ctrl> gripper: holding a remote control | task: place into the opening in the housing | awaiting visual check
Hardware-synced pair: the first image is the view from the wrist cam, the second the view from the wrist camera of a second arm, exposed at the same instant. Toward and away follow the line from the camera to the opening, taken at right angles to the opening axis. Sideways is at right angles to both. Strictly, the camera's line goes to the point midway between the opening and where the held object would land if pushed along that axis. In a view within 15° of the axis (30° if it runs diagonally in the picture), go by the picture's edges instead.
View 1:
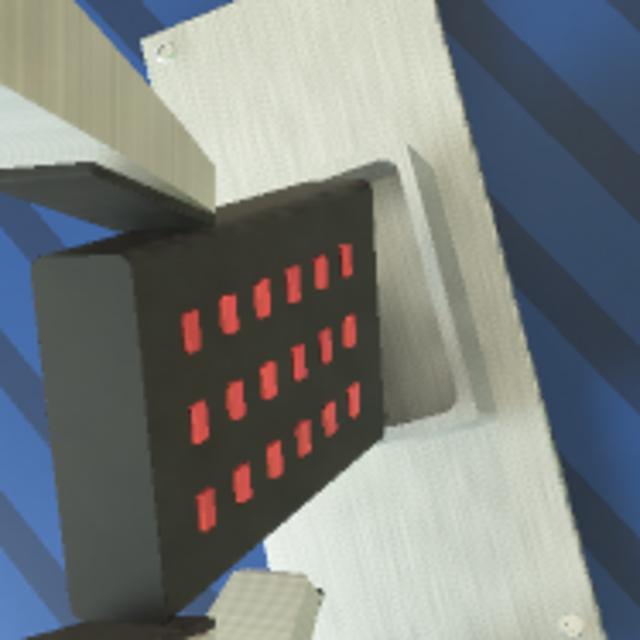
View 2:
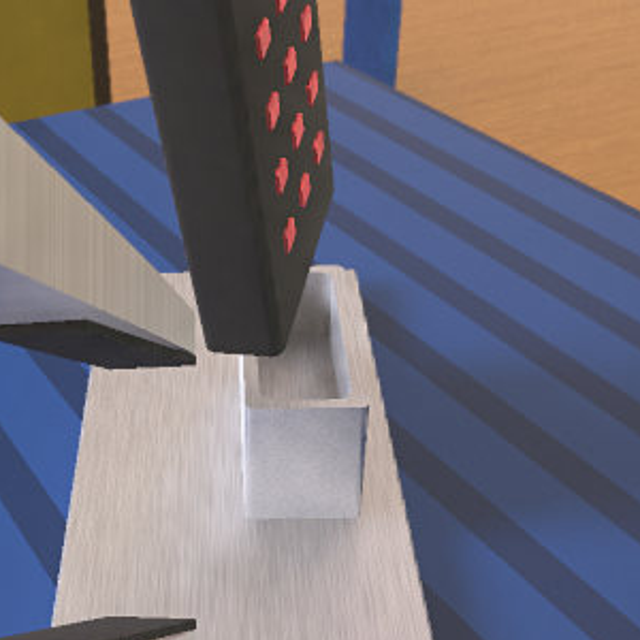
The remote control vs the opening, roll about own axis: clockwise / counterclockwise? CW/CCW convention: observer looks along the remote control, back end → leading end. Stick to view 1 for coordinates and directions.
clockwise
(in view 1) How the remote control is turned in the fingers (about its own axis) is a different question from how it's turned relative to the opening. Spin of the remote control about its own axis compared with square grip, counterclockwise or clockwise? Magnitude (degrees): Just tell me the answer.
2 degrees clockwise
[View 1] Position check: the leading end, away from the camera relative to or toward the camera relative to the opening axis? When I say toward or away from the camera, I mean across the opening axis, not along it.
away
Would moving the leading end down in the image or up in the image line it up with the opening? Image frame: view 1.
up
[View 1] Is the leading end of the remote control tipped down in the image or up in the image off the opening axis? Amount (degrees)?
16 degrees up
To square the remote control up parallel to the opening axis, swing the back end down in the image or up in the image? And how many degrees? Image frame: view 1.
16 degrees up
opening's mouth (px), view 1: [385, 293]
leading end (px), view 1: [341, 313]
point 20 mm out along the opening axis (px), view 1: [358, 281]
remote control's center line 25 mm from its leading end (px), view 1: [291, 341]
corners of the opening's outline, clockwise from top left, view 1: [313, 182], [394, 154], [461, 408], [376, 431]
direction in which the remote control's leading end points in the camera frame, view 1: [0.42, -0.27, 0.87]
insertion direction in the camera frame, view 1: [0.37, 0.00, 0.93]
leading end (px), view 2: [273, 263]
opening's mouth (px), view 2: [298, 330]
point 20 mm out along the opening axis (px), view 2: [301, 236]
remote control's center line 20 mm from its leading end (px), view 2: [259, 175]
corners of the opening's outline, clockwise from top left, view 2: [252, 272], [331, 271], [353, 399], [259, 400]
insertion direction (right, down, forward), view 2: [0.03, 0.79, 0.61]
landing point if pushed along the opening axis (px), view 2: [271, 340]
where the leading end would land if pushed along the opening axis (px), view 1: [364, 320]
